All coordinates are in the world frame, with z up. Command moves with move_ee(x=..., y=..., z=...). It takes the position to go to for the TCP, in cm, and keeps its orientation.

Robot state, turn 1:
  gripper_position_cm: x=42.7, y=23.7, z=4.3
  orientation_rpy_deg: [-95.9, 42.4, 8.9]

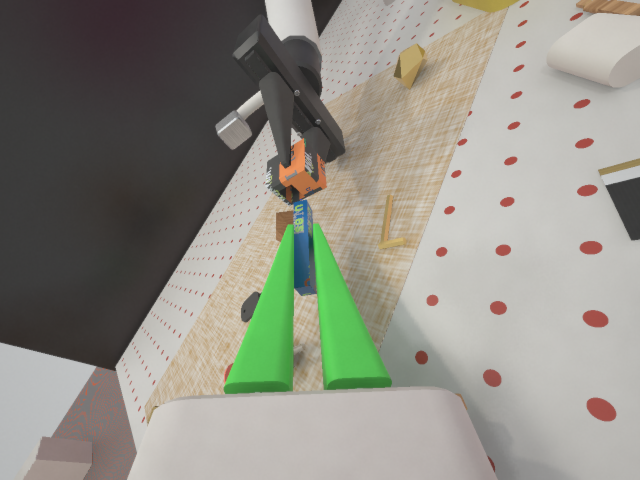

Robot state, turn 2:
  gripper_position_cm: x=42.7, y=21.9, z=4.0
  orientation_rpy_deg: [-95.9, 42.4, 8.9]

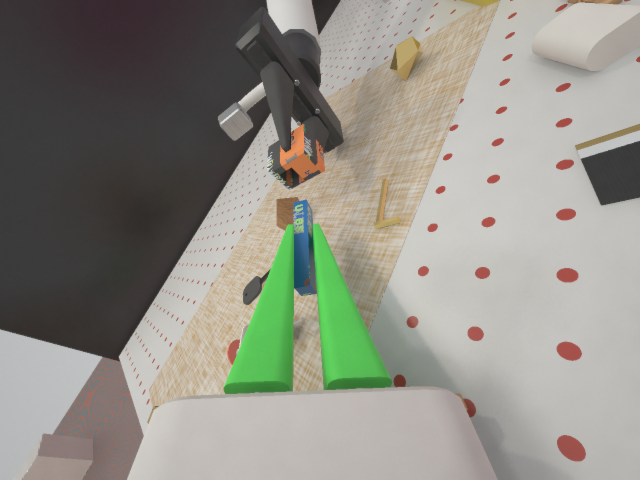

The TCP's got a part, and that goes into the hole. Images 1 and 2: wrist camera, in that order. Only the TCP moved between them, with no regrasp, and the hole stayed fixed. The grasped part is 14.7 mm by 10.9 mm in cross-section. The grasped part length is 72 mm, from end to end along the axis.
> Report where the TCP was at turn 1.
x=42.7, y=23.7, z=4.3
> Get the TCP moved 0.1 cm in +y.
move_ee(x=42.7, y=22.0, z=4.0)
